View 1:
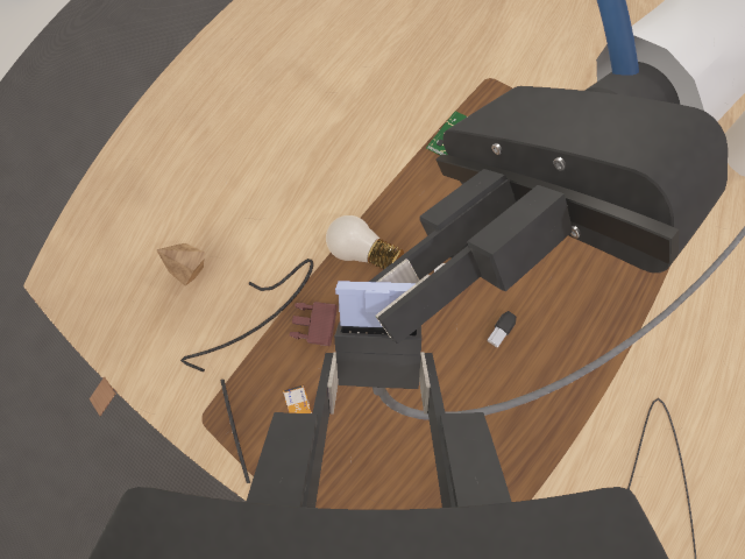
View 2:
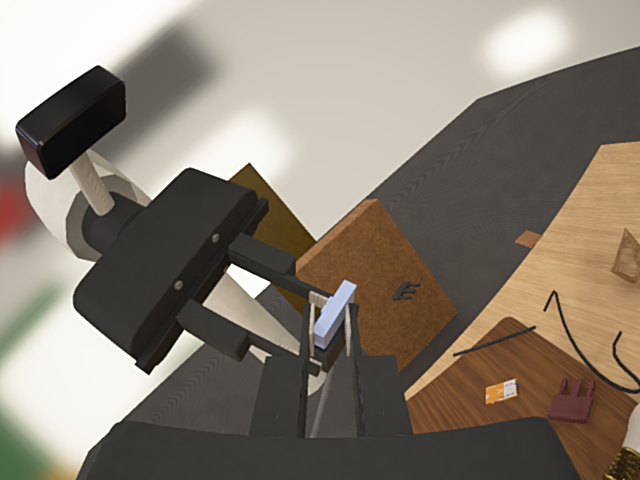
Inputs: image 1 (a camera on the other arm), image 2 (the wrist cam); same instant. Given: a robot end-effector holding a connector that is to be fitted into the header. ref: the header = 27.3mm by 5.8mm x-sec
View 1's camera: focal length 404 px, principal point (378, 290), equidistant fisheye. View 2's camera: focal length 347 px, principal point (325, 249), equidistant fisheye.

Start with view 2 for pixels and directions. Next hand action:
It's lined up and straight, so push it straight in.
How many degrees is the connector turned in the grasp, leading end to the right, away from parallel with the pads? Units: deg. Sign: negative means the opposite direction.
0
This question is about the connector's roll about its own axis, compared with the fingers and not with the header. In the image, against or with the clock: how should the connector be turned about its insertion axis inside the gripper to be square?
against the clock
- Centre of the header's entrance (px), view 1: (378, 329)
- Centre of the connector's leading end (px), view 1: (378, 323)
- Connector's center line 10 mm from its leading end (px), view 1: (378, 299)
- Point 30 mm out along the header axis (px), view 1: (378, 252)
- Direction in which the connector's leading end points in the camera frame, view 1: [0.01, 0.89, 0.46]
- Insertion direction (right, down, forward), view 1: [0.01, 0.89, 0.47]
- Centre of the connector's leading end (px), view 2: (334, 323)
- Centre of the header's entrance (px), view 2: (334, 325)
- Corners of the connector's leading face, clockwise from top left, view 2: (343, 298), (353, 303), (324, 349), (314, 344)
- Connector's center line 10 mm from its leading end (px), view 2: (334, 313)
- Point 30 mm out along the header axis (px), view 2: (334, 292)
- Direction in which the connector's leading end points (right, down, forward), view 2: [0.02, 0.62, 0.78]
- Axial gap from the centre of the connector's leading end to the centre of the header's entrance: 2.7 mm
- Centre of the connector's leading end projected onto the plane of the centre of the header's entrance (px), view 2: (334, 325)
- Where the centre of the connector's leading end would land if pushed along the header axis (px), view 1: (378, 329)
